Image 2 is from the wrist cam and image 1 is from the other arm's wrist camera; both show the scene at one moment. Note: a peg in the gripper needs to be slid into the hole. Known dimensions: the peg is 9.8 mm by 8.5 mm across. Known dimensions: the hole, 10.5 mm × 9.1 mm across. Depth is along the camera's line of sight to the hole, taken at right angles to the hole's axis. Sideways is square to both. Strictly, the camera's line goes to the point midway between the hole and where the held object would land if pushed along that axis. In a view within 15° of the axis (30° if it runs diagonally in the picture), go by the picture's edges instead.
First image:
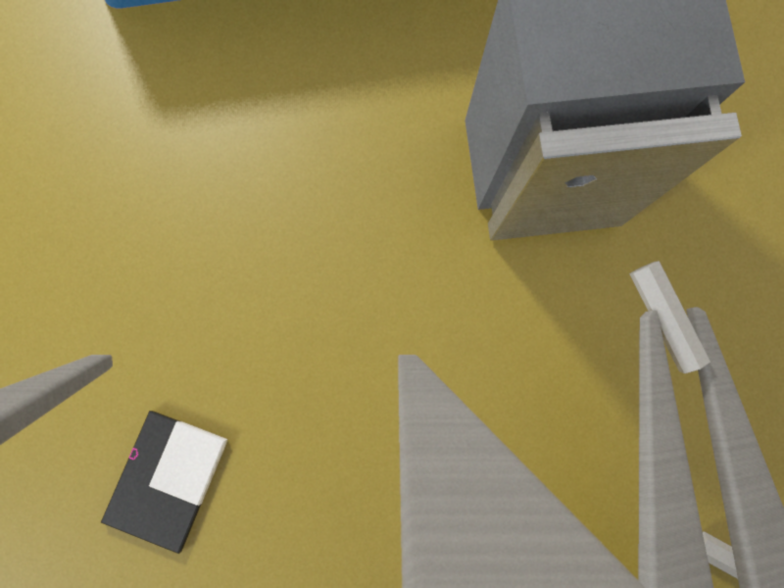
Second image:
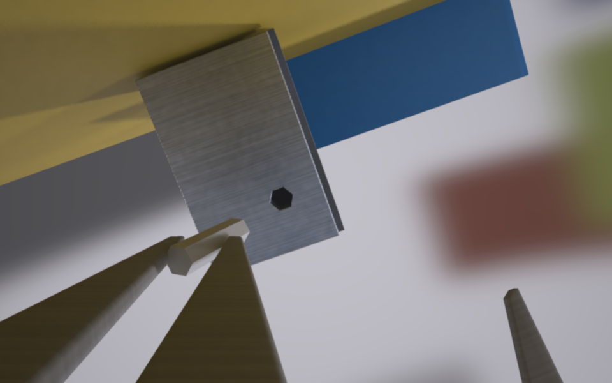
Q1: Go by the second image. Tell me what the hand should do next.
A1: Tilt the peg's tail end 21 degrees right, pivoting on its tip. Twist it 20 degrees counterclockwise, as seen from its tail end. Shift the peg 14.2 mm right and 5.3 mm up in the image. Then guide it straight in.
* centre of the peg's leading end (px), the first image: (644, 267)
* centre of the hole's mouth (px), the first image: (580, 181)
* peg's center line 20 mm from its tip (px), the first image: (672, 324)
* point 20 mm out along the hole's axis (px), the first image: (590, 240)
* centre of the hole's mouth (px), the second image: (281, 198)
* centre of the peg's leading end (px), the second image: (237, 230)
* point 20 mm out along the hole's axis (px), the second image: (278, 209)
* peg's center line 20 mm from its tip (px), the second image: (206, 246)
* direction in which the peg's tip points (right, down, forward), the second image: [0.35, -0.18, 0.92]
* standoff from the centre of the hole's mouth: 30.7 mm
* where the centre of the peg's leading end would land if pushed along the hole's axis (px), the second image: (248, 210)
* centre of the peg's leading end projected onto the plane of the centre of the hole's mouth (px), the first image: (626, 176)
